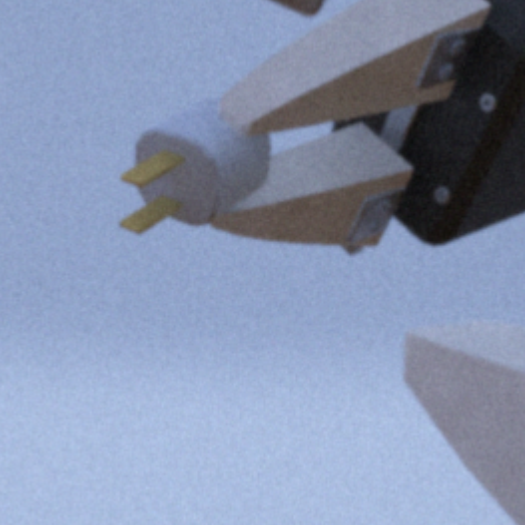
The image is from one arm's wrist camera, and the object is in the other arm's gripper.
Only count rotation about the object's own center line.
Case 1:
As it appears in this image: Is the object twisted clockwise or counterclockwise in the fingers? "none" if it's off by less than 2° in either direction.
counterclockwise

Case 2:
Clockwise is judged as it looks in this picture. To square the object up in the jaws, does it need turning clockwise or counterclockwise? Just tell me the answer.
clockwise

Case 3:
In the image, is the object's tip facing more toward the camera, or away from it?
toward
